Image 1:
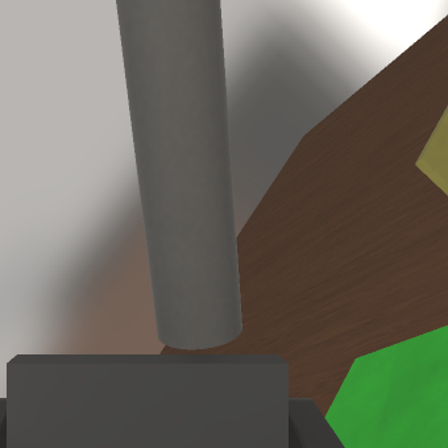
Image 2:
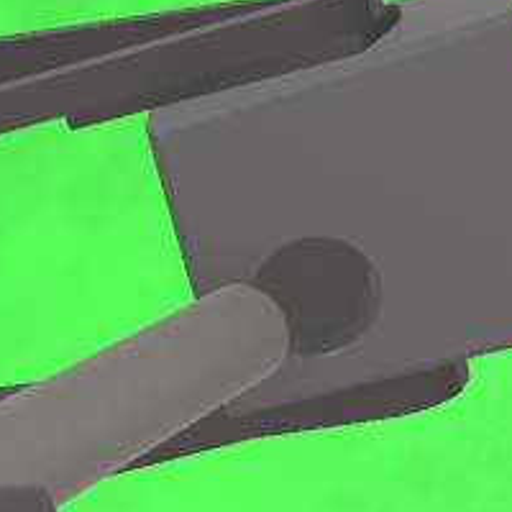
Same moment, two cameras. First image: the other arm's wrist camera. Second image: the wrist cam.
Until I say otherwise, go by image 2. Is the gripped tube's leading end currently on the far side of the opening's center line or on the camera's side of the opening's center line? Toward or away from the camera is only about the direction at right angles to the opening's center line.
Far side

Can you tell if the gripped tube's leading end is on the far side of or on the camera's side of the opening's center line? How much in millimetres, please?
2 mm to the far side

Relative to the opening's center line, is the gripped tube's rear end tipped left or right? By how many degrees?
27.4° left

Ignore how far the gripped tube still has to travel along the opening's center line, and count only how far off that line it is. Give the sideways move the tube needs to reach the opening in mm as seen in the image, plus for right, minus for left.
+8 mm

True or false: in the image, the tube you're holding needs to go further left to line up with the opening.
False
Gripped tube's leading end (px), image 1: [199, 330]
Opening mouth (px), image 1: [190, 355]
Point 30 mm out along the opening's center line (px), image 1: [190, 128]
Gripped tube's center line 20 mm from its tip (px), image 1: [184, 166]
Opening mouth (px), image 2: [314, 298]
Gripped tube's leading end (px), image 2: [241, 333]
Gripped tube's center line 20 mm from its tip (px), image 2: [142, 389]
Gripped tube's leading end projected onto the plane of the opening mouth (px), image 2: [241, 325]
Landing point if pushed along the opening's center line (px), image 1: [199, 354]
